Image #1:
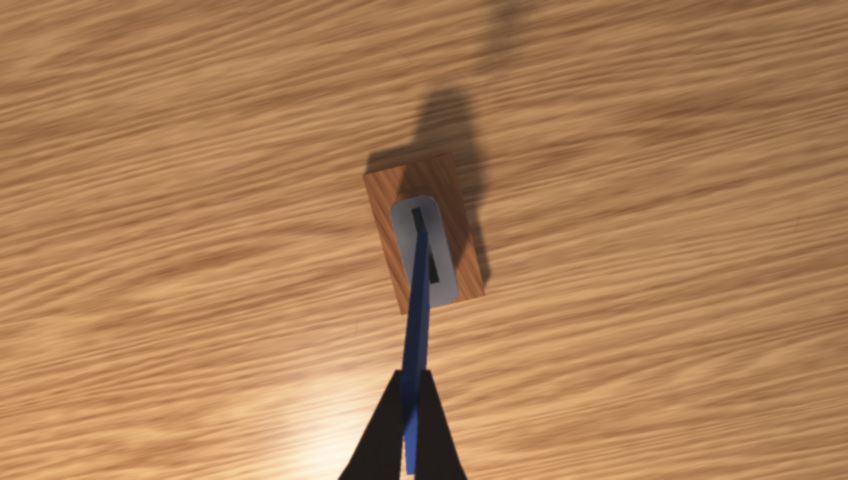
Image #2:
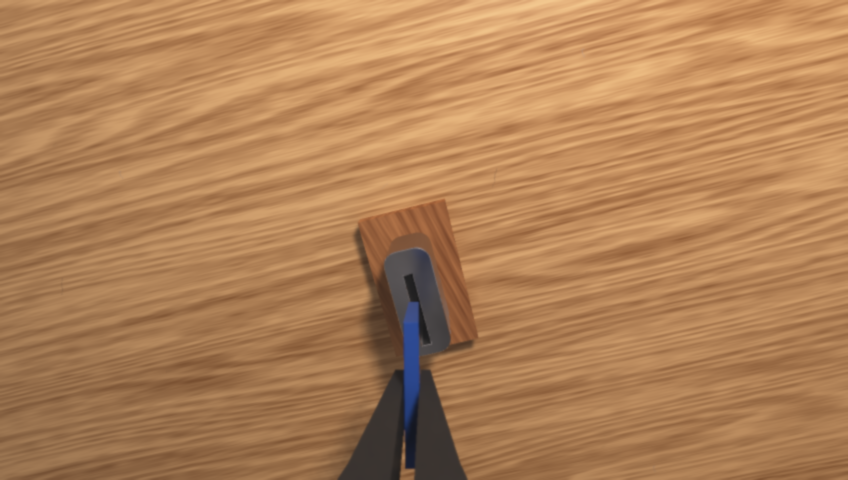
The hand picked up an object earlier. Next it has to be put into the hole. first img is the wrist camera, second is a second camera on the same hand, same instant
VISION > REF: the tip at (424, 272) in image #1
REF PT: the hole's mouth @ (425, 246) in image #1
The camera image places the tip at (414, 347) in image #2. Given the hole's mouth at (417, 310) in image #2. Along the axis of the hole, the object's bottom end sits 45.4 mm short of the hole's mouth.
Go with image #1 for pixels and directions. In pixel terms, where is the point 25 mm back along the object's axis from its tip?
(421, 308)
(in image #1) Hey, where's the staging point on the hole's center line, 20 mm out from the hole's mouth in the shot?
(424, 256)
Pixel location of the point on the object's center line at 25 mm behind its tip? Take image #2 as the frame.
(413, 357)
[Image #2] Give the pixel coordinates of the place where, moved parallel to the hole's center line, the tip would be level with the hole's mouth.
(417, 310)
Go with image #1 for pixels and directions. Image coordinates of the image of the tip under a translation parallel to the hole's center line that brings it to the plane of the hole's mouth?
(425, 246)
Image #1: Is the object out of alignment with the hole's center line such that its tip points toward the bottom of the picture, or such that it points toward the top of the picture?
up
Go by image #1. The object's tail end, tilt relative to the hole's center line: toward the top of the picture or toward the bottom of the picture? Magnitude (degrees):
17 degrees down
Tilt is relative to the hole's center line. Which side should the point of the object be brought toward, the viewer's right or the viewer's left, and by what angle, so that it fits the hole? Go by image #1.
The viewer's left, 2°
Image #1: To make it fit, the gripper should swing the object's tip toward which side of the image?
Left
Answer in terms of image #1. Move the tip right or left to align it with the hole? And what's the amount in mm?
0 mm
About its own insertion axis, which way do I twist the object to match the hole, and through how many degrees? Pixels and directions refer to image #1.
Counterclockwise, through 13 degrees.
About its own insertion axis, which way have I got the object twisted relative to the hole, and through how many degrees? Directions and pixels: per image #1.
Clockwise, through 13 degrees.
